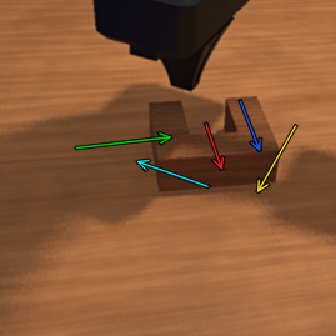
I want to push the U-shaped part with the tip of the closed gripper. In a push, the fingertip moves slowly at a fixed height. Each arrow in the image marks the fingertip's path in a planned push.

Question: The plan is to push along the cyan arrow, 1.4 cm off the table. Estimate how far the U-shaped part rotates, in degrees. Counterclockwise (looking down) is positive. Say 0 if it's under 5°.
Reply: -18
